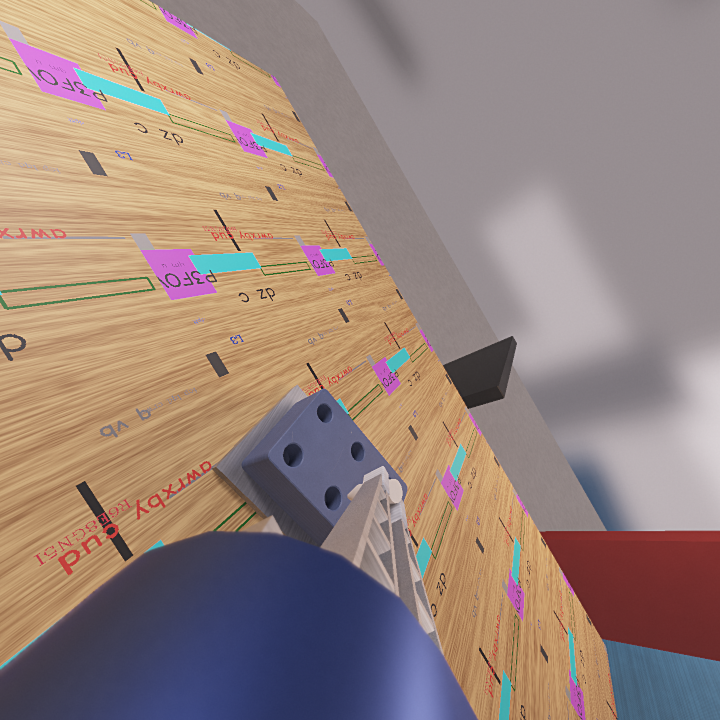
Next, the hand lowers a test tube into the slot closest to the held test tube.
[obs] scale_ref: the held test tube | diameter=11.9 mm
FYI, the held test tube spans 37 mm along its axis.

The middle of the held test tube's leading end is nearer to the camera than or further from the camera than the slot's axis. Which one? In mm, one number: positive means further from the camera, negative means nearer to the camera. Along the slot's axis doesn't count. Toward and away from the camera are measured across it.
-0.8
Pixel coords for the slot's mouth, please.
[333, 498]
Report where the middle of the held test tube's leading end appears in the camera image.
[349, 496]
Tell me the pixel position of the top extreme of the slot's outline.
[332, 486]
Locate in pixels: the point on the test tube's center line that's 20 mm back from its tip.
[372, 493]
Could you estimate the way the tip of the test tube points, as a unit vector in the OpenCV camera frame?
[-0.69, 0.38, 0.61]
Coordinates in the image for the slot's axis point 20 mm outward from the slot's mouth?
[354, 495]
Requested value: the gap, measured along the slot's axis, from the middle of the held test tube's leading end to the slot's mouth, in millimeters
16.0
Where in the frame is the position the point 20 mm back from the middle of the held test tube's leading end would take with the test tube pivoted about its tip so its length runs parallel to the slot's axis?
[372, 493]
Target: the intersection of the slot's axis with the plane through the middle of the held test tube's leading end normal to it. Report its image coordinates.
[350, 496]
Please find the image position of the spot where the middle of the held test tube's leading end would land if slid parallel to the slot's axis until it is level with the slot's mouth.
[332, 498]
